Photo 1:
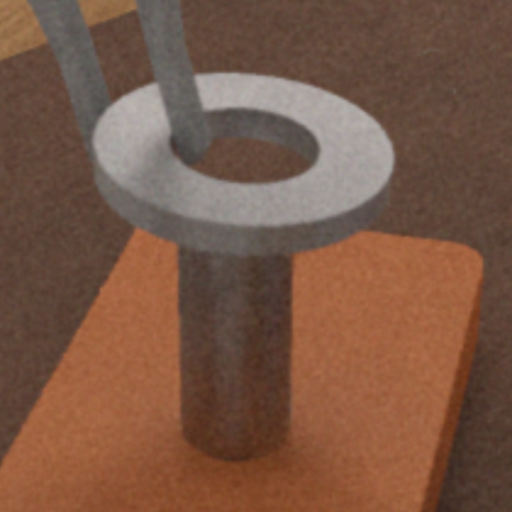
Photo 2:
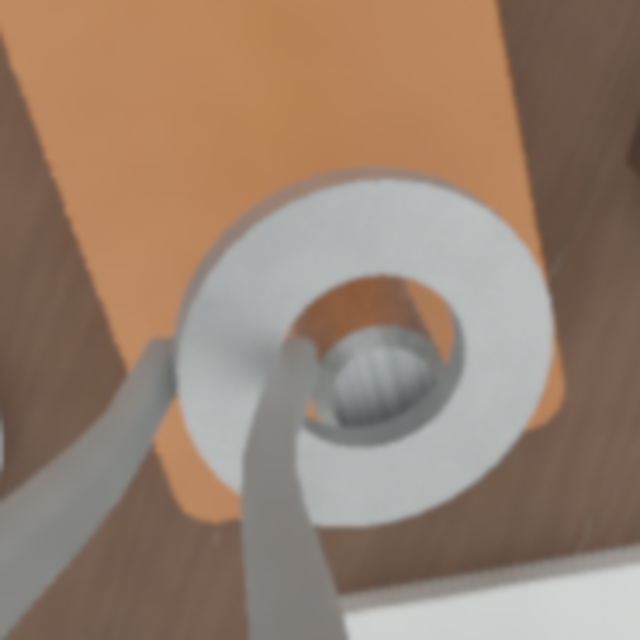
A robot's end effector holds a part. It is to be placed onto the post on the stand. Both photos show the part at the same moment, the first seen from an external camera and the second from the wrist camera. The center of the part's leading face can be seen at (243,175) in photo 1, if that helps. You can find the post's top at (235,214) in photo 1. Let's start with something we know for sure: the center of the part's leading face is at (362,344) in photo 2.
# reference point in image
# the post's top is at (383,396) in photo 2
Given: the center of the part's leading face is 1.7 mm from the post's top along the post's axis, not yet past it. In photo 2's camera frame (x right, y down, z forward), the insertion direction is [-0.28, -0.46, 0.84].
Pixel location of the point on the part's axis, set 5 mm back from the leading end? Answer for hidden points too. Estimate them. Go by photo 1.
(245,146)
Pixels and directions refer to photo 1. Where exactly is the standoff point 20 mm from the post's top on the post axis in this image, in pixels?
(234,93)
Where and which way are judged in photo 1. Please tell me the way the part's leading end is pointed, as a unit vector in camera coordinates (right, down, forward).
[-0.11, 0.83, 0.55]
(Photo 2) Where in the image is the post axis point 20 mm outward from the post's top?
(416,478)
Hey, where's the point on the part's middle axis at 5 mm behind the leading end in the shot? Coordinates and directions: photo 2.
(373,362)
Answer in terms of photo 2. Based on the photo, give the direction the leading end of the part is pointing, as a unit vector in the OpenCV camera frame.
[-0.35, -0.45, 0.82]
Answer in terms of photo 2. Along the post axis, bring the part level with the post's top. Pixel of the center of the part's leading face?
(360,338)
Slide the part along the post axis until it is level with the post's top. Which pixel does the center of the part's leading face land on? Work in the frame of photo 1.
(243,185)
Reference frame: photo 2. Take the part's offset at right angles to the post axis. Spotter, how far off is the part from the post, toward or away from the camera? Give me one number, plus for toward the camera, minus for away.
+8.7 mm
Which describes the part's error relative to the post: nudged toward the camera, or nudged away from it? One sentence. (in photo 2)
It's nudged toward the camera.
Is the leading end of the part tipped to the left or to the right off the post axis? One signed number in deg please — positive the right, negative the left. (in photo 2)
-4
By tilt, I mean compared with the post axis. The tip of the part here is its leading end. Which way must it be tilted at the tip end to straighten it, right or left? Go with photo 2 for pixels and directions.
right
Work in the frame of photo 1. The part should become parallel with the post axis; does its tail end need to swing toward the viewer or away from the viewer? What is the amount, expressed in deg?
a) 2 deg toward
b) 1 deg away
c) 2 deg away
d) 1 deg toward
c
